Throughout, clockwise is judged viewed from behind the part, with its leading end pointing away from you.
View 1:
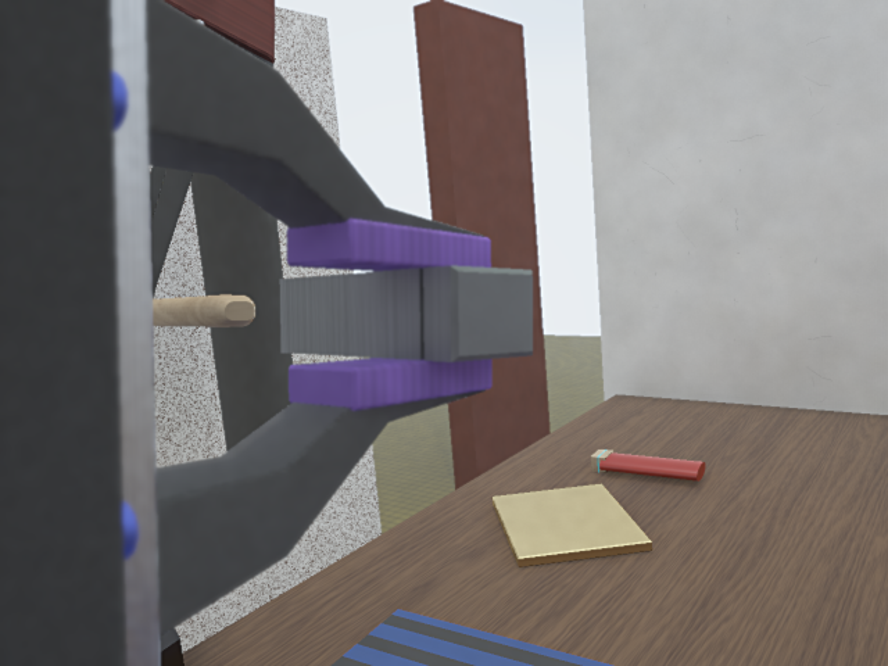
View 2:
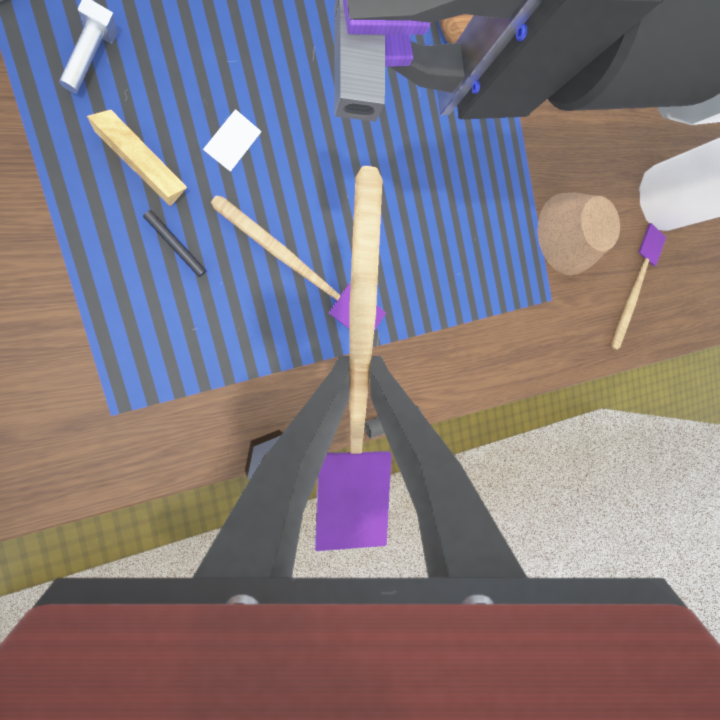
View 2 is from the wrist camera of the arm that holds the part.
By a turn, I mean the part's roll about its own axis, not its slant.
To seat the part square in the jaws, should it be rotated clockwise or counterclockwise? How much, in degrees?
13 degrees counterclockwise
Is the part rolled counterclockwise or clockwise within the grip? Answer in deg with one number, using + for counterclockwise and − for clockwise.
-13
